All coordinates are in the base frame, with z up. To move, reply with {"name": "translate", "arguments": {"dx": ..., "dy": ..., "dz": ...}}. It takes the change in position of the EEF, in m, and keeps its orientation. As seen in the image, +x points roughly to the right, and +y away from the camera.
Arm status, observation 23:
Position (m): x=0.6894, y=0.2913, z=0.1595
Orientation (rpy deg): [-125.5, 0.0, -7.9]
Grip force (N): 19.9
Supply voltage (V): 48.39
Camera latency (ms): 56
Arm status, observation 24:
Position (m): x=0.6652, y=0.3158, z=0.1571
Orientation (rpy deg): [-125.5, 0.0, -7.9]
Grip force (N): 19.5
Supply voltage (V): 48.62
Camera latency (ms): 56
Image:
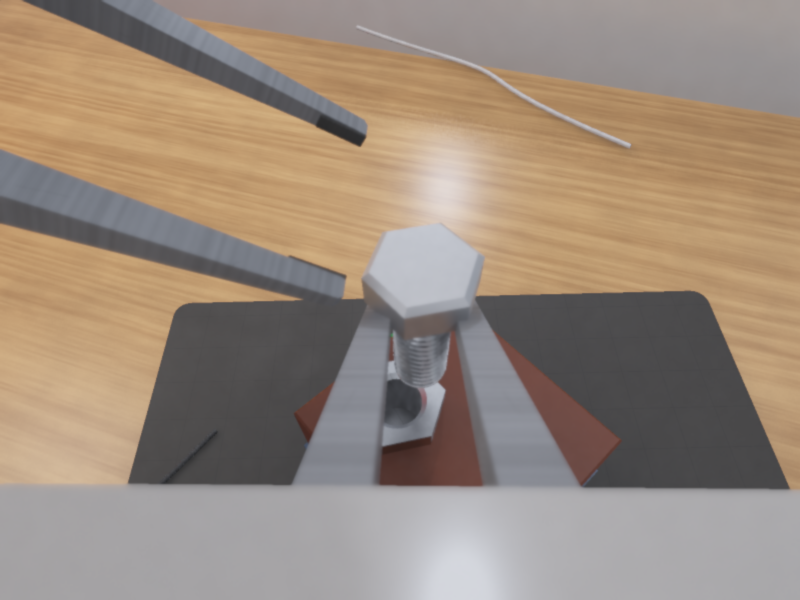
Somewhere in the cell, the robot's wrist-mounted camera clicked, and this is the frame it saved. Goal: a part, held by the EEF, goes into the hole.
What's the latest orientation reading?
[-125.5, 0.0, -7.9]
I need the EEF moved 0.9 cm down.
{"name": "translate", "arguments": {"dx": 0.0000, "dy": 0.0000, "dz": -0.0090}}
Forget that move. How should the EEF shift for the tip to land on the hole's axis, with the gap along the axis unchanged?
{"name": "translate", "arguments": {"dx": -0.0096, "dy": -0.0019, "dz": 0.0000}}
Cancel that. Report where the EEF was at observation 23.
x=0.6894, y=0.2913, z=0.1595
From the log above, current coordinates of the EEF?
x=0.6652, y=0.3158, z=0.1571
